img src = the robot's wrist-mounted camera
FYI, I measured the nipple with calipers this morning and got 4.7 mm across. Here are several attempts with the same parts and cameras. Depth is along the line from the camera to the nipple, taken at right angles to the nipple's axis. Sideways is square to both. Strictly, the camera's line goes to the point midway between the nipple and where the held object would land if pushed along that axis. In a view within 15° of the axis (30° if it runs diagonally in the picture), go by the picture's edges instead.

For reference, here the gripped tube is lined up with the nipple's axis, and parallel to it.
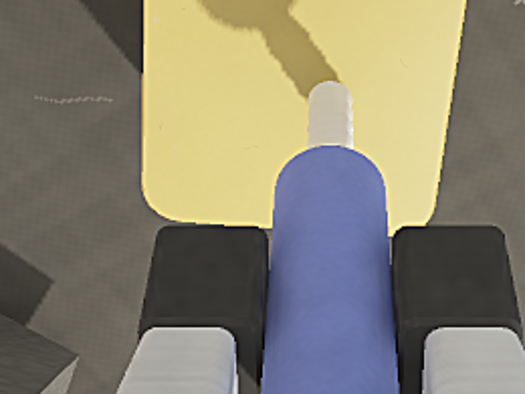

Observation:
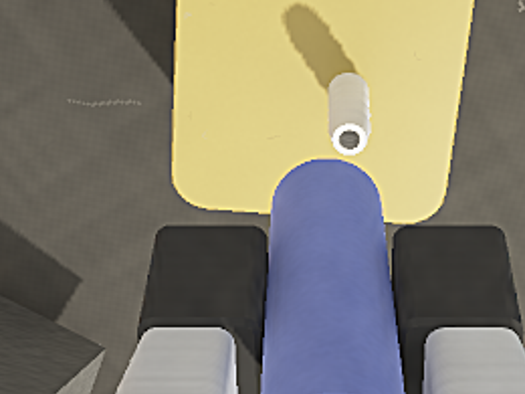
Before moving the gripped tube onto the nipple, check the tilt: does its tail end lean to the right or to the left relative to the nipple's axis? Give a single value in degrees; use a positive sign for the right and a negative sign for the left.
1
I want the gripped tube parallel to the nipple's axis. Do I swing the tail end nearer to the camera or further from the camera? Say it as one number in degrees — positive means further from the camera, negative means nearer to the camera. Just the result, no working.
4
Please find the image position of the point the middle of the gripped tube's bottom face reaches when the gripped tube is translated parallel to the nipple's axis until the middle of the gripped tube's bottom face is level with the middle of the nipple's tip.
[326, 133]

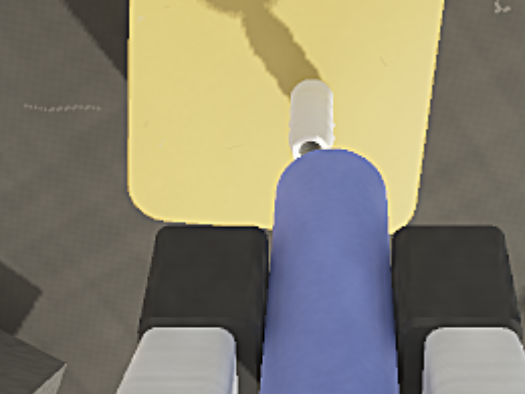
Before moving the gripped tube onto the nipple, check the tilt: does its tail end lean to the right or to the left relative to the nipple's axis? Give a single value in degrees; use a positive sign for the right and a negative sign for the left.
0
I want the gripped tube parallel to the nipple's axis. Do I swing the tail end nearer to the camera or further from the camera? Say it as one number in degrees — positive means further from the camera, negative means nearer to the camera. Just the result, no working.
-1
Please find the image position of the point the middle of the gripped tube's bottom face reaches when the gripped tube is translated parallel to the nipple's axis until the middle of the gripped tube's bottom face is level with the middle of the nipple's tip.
[331, 153]

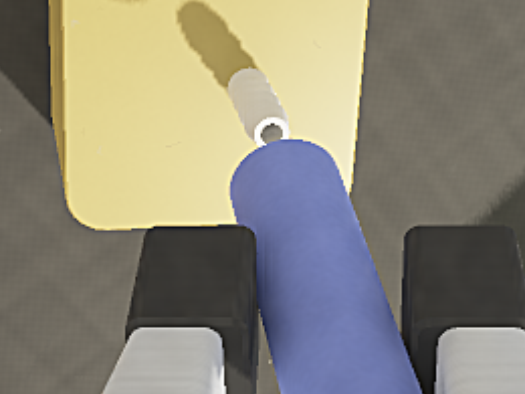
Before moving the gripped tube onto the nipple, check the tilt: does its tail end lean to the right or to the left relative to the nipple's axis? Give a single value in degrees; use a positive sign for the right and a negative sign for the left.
-5
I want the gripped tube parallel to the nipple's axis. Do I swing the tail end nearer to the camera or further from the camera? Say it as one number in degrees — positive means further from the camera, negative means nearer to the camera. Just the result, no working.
-8
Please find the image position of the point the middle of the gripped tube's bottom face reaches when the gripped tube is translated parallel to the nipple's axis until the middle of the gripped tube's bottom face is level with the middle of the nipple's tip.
[260, 135]

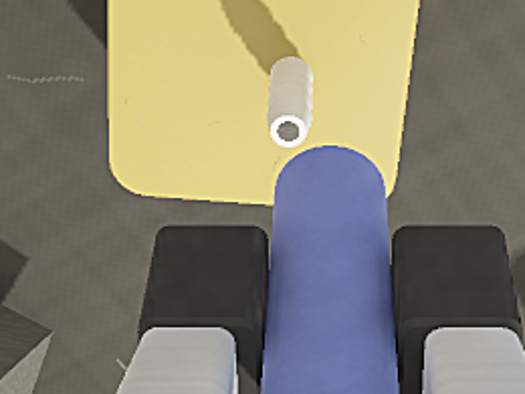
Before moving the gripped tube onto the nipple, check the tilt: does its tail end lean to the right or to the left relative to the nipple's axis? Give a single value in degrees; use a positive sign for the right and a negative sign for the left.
0
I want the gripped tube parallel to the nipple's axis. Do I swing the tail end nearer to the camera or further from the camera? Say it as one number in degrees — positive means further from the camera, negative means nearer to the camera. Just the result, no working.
0
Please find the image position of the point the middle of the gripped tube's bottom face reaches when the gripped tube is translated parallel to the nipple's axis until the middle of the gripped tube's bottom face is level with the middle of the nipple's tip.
[330, 137]

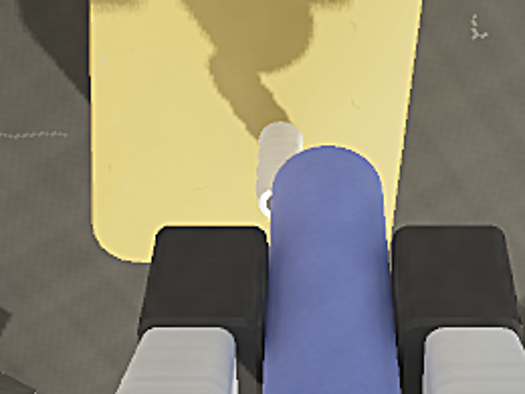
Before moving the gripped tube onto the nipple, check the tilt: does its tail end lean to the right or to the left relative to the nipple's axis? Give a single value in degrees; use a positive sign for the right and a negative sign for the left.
0
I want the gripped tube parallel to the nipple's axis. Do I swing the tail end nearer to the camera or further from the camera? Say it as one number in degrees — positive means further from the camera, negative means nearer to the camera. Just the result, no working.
0
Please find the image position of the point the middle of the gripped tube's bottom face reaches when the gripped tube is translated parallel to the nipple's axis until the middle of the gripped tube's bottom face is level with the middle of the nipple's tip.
[327, 180]

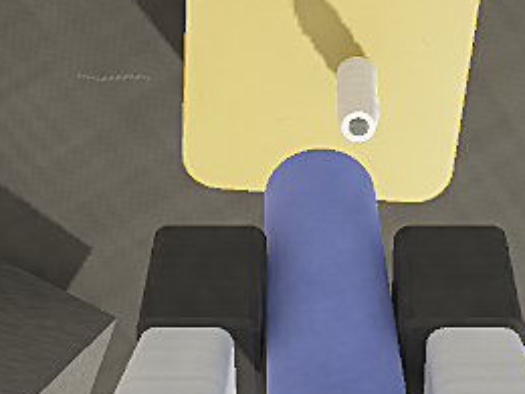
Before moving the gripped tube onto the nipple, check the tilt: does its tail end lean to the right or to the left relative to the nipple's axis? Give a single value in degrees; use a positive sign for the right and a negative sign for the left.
3
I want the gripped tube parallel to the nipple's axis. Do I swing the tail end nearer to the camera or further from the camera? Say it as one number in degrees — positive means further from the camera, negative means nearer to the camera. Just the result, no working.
2
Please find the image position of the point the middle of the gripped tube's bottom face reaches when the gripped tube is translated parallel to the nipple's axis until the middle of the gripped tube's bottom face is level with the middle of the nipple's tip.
[320, 102]

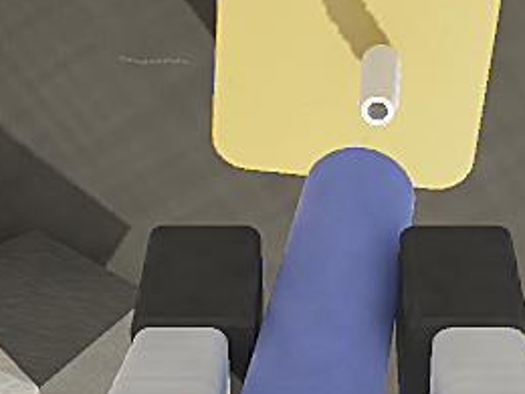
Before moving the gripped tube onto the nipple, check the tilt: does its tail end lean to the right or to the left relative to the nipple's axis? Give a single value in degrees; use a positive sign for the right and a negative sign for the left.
-4
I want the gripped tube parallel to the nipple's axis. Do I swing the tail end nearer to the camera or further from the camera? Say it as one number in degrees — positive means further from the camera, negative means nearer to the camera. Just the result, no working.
0
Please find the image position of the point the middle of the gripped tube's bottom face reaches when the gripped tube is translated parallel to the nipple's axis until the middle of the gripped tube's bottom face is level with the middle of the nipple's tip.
[370, 78]
